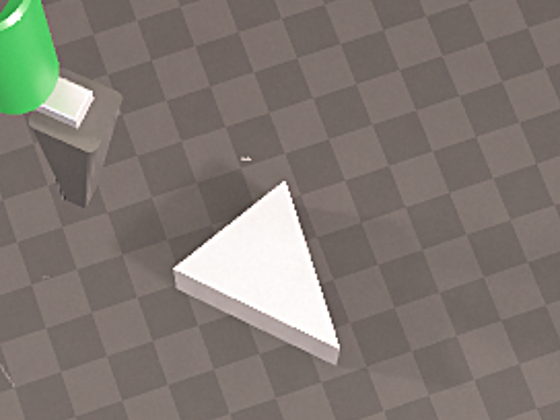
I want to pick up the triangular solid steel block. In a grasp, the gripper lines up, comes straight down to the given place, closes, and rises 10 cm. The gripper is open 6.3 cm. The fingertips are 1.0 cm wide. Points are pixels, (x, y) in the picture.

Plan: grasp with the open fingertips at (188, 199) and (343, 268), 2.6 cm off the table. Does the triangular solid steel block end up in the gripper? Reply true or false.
false
